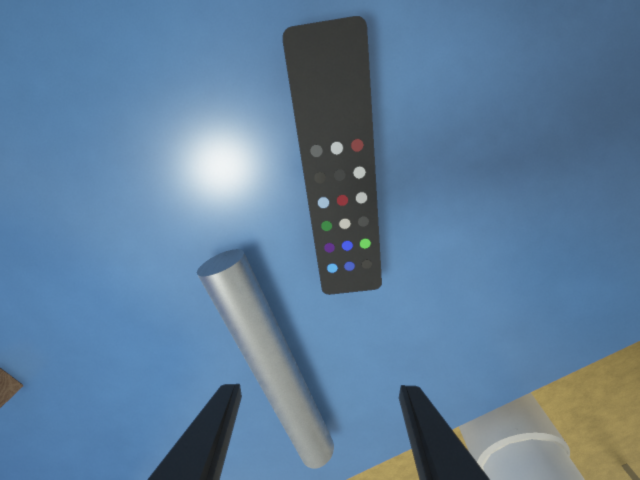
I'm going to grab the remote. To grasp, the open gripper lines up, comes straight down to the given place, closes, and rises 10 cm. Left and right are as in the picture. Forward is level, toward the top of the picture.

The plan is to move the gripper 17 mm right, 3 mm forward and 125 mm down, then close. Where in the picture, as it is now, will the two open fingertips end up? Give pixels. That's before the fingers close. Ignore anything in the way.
[308, 228] and [382, 228]

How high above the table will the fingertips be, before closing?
10 mm

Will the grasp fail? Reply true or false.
false

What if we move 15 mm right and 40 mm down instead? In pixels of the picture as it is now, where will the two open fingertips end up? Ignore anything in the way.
[298, 310] and [413, 311]

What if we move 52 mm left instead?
[79, 388] and [236, 390]

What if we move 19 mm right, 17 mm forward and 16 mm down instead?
[302, 314] and [448, 315]

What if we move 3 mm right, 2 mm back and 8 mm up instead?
[244, 417] and [413, 418]

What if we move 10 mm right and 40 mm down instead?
[285, 309] and [400, 310]

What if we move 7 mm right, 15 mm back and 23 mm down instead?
[274, 366] and [398, 367]

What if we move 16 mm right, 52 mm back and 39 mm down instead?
[302, 394] and [401, 395]

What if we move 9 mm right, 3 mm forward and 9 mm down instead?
[271, 360] and [419, 362]
